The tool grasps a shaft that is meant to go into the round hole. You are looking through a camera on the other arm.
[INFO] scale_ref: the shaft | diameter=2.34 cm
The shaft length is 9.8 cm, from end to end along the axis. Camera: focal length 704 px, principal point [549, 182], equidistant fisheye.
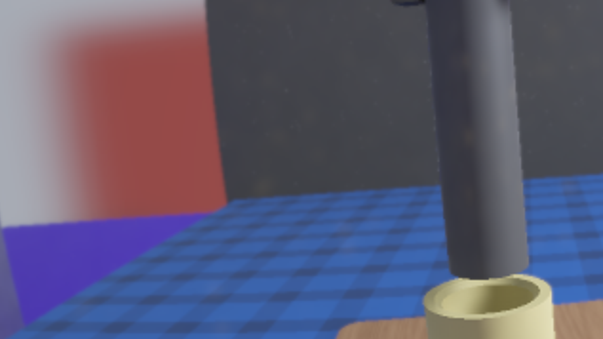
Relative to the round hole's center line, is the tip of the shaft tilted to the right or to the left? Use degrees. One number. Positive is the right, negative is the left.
0
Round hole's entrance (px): [487, 294]
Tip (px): [489, 266]
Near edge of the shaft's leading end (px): [490, 279]
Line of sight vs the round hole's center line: 70°
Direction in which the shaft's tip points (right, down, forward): [0.07, 0.98, 0.19]
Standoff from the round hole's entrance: 8 mm
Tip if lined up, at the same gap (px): [484, 267]
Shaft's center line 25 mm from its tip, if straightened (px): [481, 182]
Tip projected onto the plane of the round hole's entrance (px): [491, 293]
